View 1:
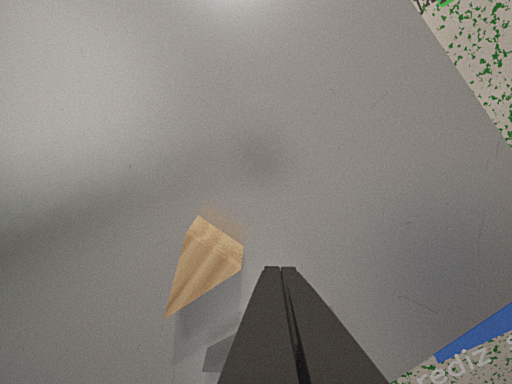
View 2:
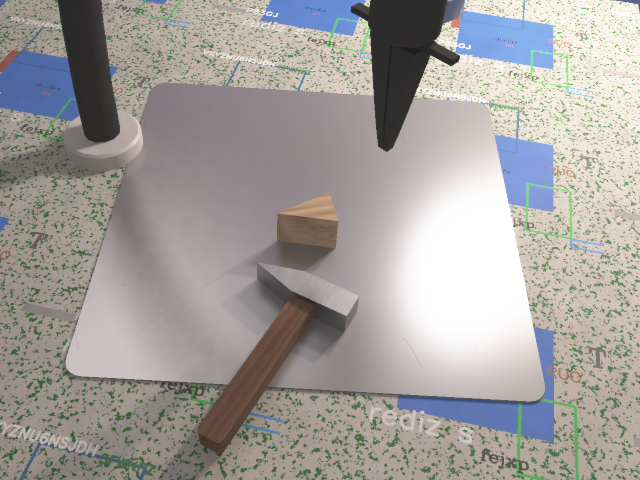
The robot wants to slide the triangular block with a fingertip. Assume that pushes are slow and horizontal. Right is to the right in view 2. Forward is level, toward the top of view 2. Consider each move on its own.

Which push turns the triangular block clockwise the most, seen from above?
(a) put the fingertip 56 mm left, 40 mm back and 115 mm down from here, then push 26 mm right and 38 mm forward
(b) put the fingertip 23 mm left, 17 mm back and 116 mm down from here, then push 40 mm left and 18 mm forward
(b)

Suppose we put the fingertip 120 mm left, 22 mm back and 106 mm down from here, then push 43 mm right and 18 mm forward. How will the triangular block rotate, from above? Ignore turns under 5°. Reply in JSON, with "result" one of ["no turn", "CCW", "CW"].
{"result": "CW"}

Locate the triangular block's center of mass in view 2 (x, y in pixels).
(314, 222)

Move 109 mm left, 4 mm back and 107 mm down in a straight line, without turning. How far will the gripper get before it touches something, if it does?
About 126 mm

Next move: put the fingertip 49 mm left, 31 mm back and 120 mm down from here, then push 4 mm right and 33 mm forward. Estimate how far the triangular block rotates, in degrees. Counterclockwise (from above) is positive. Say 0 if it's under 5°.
48
